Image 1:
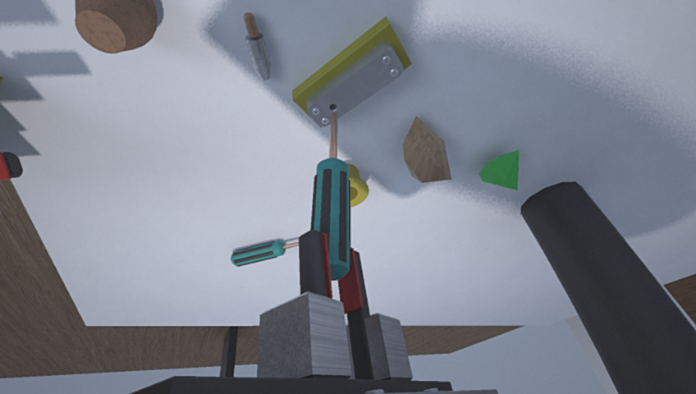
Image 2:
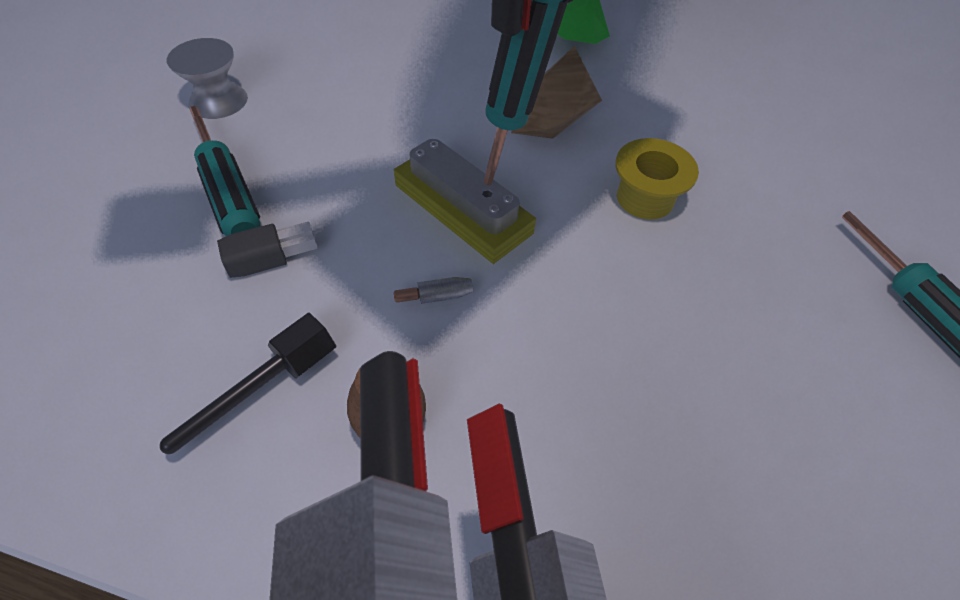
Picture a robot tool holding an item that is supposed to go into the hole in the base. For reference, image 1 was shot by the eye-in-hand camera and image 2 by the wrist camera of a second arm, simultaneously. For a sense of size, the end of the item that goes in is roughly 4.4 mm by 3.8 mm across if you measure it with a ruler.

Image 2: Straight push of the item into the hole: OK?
Not yet. Tilt the item's tail end 8.4° left and 5.8° away from the camera, pivoting on its tip. Roll it 2.7° clockwise, as seen from its tail end. Then push it straight in.
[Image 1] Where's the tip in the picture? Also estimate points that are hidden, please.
(334, 114)
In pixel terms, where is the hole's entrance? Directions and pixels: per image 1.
(333, 107)
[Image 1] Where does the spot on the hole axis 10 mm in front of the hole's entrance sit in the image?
(334, 117)
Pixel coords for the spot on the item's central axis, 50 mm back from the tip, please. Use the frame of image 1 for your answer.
(332, 183)
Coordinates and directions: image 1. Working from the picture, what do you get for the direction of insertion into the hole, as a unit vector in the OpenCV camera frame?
[-0.13, -0.78, 0.61]
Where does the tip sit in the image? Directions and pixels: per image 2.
(487, 182)
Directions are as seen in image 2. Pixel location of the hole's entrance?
(487, 193)
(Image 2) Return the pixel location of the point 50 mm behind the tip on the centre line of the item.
(511, 95)
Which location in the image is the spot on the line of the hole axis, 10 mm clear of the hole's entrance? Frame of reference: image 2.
(488, 176)
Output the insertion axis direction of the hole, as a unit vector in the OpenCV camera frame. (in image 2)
[-0.03, 0.57, 0.82]
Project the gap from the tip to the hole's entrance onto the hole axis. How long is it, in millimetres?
7 mm
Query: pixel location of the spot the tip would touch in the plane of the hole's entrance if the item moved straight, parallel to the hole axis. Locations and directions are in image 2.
(487, 193)
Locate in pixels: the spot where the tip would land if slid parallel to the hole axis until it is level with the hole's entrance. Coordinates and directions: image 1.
(333, 107)
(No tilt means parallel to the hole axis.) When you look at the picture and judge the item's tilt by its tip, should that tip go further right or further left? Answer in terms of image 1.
The tip should go further left.
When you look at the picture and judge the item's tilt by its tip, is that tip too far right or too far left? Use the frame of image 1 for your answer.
The tip is too far right.
